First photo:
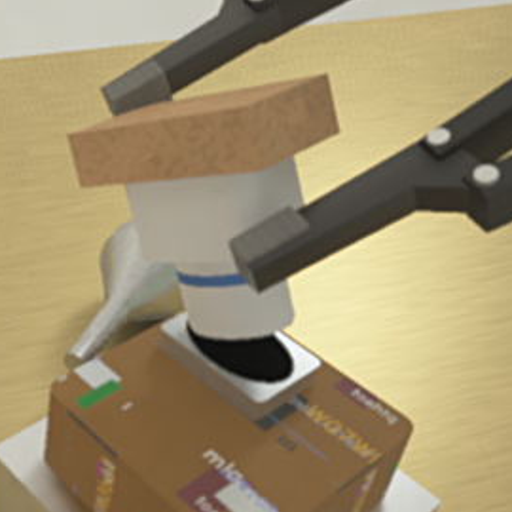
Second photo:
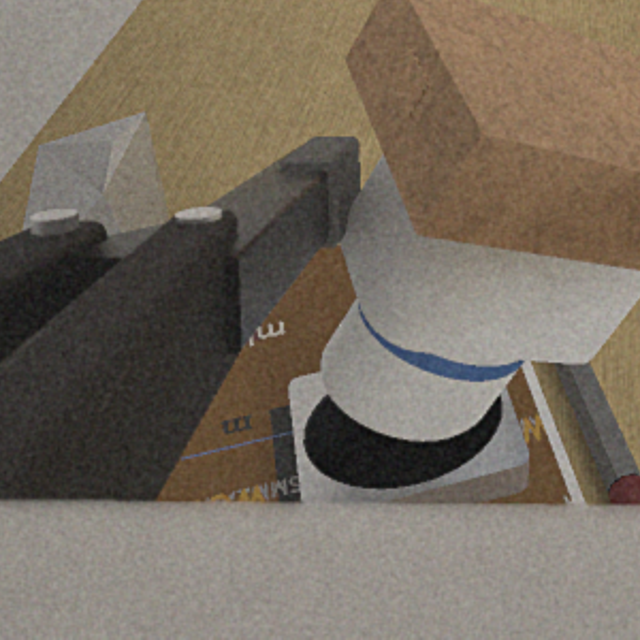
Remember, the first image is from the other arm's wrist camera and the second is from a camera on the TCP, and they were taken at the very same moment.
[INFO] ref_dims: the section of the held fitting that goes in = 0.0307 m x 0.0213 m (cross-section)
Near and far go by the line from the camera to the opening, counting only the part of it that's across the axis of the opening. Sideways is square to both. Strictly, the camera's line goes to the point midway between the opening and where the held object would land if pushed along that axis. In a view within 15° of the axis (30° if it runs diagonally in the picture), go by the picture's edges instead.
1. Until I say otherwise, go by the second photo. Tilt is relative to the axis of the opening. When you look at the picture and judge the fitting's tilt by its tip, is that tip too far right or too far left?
The tip is too far left.
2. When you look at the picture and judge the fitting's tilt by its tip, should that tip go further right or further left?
The tip should go further right.
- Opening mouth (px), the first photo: (239, 344)
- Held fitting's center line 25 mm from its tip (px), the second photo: (481, 273)
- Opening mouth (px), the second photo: (404, 419)
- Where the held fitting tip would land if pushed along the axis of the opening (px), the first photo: (236, 344)
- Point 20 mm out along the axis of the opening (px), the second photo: (399, 334)
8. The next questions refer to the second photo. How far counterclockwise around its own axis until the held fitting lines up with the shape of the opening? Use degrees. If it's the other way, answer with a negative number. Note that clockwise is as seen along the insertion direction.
-6
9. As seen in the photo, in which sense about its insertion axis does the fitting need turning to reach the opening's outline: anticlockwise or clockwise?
clockwise
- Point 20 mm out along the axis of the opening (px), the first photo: (253, 286)
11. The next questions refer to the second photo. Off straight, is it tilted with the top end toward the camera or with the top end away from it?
Top away
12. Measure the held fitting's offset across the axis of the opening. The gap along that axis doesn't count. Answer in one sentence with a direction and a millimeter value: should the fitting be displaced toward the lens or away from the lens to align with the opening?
It should be displaced 1 mm toward the lens.
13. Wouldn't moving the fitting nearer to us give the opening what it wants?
Yes
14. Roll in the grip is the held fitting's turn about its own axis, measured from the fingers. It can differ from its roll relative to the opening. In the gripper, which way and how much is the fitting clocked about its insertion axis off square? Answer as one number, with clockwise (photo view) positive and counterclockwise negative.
-27°
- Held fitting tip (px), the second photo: (403, 384)
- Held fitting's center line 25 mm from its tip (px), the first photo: (220, 234)
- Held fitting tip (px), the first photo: (241, 323)
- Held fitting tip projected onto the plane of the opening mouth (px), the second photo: (405, 415)
